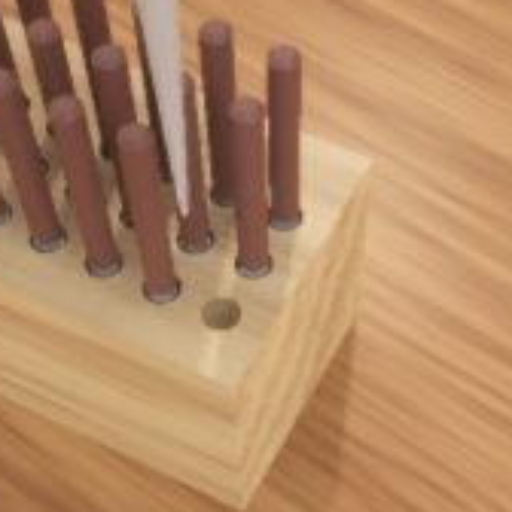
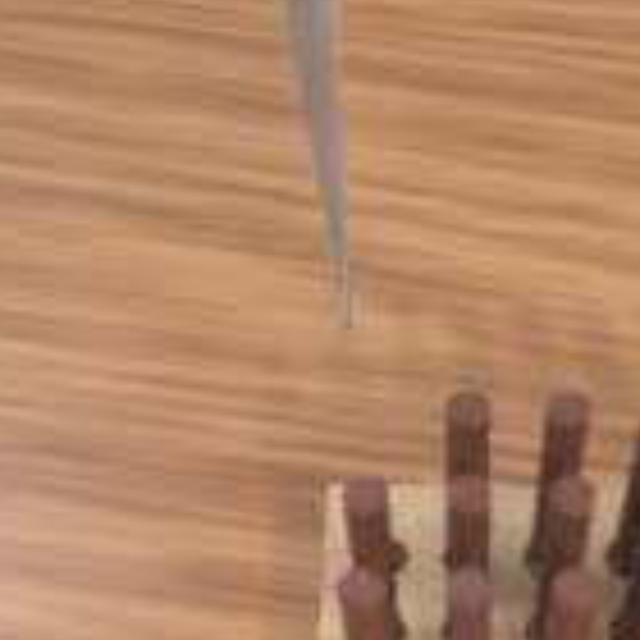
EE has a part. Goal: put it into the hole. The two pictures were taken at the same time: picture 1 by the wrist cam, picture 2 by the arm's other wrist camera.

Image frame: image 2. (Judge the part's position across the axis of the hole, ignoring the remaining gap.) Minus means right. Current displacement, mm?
1.0 mm
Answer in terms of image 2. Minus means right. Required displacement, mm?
-1.0 mm
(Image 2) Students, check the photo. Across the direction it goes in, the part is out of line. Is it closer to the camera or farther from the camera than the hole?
Farther
